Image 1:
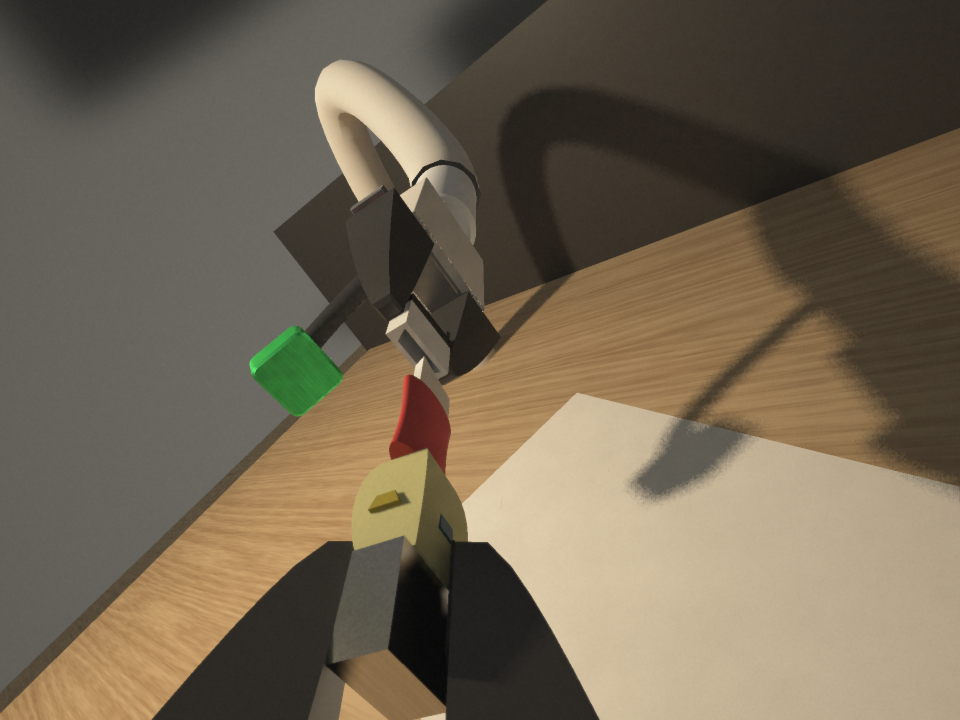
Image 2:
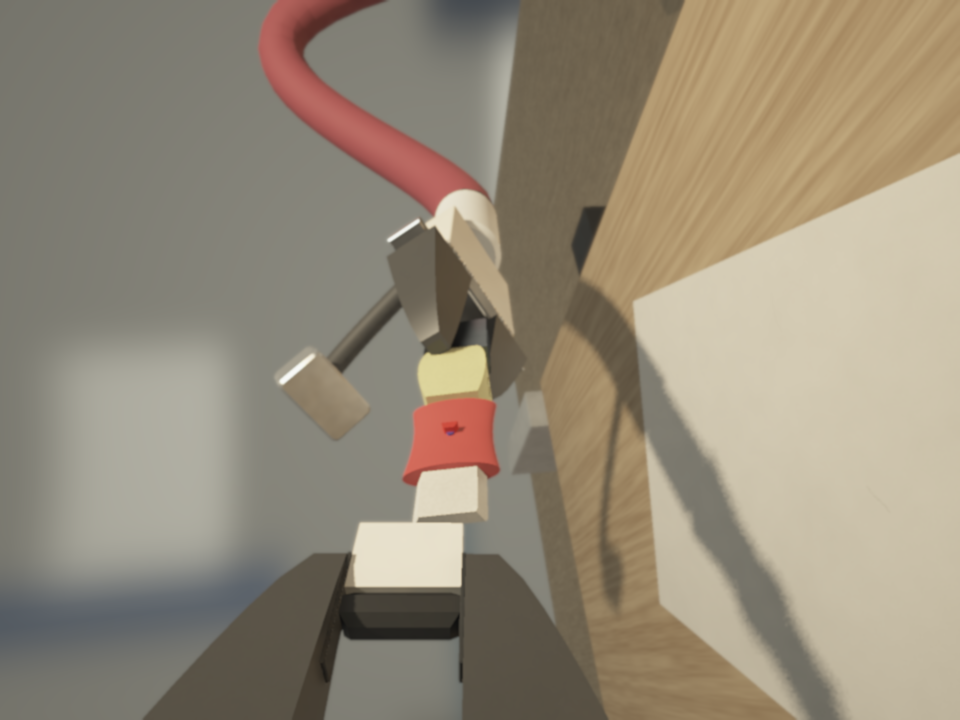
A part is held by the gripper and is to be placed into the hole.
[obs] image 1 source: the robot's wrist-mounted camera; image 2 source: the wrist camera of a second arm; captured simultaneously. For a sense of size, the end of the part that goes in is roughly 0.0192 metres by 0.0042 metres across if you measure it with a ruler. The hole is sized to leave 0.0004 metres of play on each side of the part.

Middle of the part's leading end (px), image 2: [448, 519]
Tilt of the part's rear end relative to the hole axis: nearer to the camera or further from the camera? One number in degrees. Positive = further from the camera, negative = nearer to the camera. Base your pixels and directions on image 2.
0
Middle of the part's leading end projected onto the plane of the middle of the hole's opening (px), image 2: [447, 536]
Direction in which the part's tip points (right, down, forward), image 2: [0.01, 0.52, -0.85]
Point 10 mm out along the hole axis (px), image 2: [416, 503]
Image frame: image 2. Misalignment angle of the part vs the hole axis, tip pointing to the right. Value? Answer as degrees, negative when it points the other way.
0
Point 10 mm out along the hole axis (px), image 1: [414, 371]
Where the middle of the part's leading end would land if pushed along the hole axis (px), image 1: [432, 371]
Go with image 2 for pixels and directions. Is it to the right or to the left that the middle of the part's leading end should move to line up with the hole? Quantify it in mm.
8.3 mm left
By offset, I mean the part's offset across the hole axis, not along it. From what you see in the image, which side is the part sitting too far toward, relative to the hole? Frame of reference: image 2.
The right
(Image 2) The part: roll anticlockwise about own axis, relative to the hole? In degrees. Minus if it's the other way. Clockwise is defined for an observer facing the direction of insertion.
-9
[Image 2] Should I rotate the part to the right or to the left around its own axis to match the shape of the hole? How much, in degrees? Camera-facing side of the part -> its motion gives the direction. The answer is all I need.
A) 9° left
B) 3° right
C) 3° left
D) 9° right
D
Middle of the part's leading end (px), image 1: [431, 379]
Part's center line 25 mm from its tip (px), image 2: [452, 451]
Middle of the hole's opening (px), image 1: [417, 354]
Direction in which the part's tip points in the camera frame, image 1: [0.00, -0.54, 0.84]
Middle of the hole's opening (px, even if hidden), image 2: [412, 535]
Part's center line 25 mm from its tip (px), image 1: [425, 428]
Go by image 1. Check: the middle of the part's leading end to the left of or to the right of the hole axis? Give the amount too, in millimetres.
6.0 mm right
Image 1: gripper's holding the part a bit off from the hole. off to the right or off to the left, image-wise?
to the right
